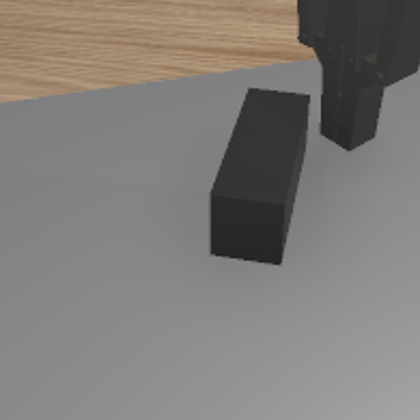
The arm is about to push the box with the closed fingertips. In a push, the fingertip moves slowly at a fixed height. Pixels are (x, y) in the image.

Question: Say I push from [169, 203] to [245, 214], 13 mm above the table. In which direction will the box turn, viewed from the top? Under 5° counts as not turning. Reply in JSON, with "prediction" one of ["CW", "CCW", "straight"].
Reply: {"prediction": "CCW"}
